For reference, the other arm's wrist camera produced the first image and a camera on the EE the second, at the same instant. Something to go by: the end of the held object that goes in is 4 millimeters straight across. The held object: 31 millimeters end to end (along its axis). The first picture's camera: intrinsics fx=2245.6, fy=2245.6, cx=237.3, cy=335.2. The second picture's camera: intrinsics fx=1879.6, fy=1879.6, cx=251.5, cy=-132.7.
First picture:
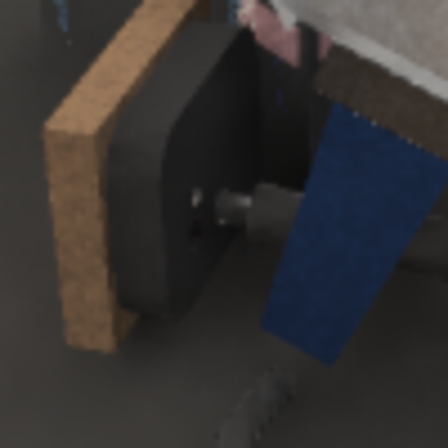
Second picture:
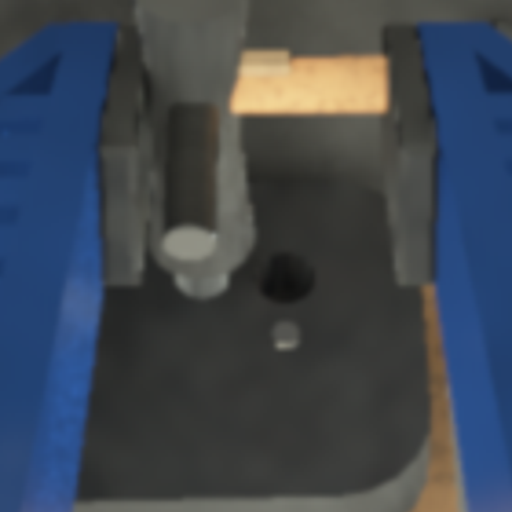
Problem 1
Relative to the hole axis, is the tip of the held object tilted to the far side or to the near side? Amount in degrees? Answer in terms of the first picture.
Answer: far side, 1°

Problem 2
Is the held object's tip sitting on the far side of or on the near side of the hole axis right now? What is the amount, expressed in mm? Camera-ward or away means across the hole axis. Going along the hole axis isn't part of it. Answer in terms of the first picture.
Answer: far side, 4.9 mm

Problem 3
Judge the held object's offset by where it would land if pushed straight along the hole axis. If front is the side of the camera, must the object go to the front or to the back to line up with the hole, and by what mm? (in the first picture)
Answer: To the front, 4.9 mm.

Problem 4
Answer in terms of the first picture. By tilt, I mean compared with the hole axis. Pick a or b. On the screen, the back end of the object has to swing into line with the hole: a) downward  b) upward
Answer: b

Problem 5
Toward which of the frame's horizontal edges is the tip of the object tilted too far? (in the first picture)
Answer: Toward the top edge

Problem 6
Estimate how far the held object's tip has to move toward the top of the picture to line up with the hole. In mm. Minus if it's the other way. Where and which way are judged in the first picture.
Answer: -3.7

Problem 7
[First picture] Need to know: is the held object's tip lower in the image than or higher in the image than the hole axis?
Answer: higher
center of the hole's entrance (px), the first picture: (195, 233)
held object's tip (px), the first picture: (219, 206)
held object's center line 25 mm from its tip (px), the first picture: (412, 243)
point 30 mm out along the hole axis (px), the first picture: (433, 266)
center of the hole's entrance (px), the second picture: (285, 277)
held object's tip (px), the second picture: (202, 276)
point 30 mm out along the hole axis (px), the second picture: (269, 11)
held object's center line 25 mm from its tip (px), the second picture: (193, 47)
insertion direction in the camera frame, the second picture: [0.05, 0.73, 0.69]
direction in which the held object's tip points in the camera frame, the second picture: [0.01, 0.75, 0.66]
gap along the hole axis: 1.0 mm
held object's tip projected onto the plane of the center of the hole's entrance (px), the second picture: (203, 284)
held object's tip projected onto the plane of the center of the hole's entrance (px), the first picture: (211, 205)

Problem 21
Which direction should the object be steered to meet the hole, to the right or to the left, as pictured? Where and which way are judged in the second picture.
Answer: It should be steered to the right.

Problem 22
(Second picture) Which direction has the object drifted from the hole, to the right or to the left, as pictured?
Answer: It has drifted to the left.
